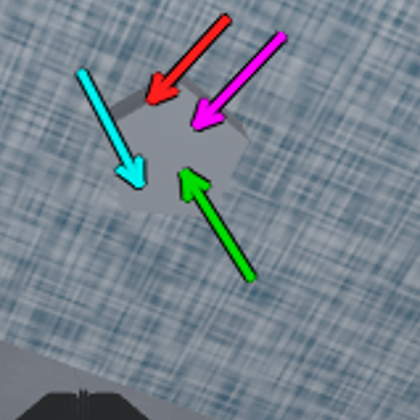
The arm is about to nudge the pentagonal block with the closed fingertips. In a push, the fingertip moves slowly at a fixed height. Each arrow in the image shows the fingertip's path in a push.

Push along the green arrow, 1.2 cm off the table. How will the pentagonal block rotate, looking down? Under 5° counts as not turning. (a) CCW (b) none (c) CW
b
